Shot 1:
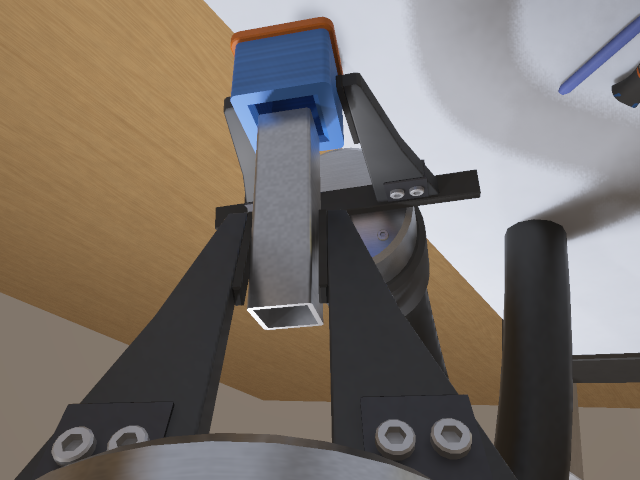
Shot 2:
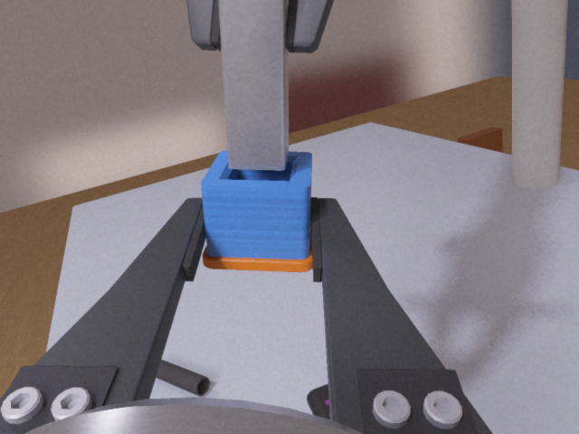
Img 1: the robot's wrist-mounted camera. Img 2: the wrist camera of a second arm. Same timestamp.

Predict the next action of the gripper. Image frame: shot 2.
It's lined up and straight, so push it straight in.

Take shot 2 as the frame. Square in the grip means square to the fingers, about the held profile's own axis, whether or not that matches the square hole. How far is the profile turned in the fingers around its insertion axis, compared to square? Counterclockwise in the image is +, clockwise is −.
9.2°

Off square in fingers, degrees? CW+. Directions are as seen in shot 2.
-9.2°

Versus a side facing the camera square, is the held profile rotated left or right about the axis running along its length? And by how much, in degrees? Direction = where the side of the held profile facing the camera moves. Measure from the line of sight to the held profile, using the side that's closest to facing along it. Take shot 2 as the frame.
left, 7.7°
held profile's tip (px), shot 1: (289, 129)
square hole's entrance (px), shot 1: (290, 124)
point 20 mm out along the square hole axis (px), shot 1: (289, 180)
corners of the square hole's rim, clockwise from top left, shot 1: (254, 108), (313, 99), (324, 138), (270, 146)
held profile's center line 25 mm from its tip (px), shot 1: (288, 201)
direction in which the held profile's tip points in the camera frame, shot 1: [-0.02, -0.87, 0.49]
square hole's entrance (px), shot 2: (260, 166)
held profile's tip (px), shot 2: (259, 160)
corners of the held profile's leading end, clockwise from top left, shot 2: (237, 151), (288, 152), (285, 170), (227, 169)
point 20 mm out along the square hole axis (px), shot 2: (258, 93)
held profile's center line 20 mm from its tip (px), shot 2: (257, 85)
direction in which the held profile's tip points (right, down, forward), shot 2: [0.00, 0.90, 0.44]
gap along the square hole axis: 2 mm
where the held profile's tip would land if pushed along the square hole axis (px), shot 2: (260, 166)
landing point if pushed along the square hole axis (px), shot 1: (289, 124)

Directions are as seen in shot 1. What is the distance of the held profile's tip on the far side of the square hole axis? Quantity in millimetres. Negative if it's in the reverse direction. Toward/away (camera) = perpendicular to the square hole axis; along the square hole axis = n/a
0
